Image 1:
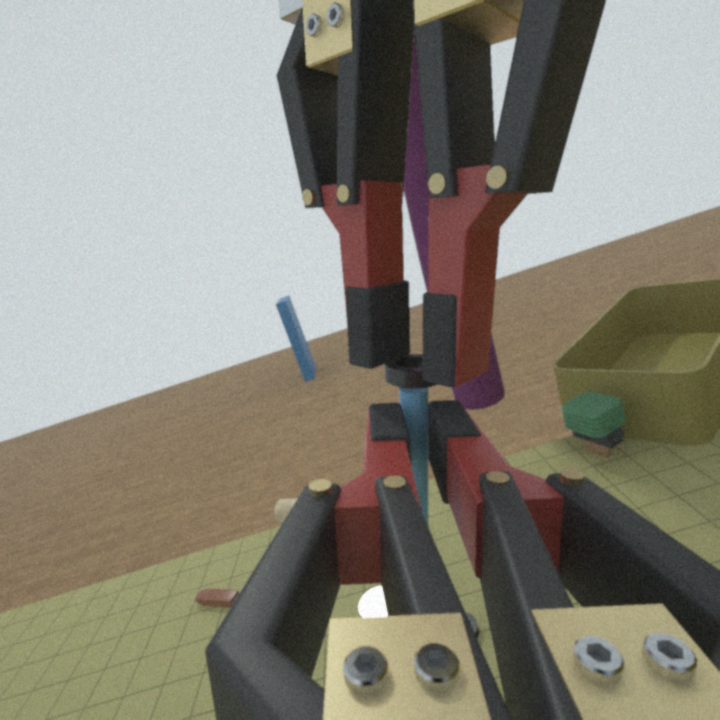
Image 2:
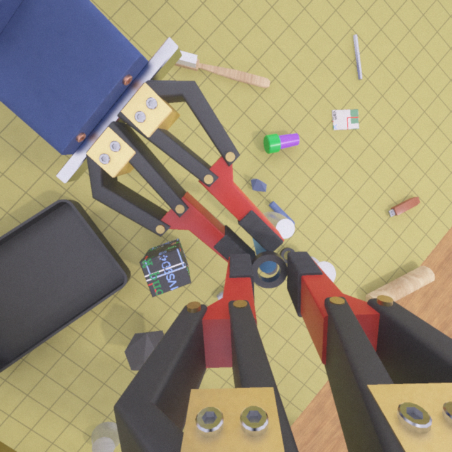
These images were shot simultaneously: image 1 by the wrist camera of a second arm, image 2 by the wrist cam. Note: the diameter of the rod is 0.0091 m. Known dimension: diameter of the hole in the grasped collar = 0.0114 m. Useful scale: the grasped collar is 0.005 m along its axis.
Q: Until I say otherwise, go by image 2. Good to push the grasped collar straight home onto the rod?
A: Yes. It's lined up and straight, so guide it straight on.
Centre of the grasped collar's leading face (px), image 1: (414, 378)
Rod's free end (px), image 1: (413, 388)
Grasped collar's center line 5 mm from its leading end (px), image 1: (414, 363)
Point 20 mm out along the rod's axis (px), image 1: (413, 325)
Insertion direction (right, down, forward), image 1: [0.04, 0.96, 0.29]
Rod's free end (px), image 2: (267, 265)
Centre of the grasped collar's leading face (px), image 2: (267, 267)
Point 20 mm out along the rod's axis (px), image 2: (272, 281)
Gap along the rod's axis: 3.2 mm
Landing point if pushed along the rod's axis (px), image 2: (267, 265)
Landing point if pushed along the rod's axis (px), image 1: (414, 388)
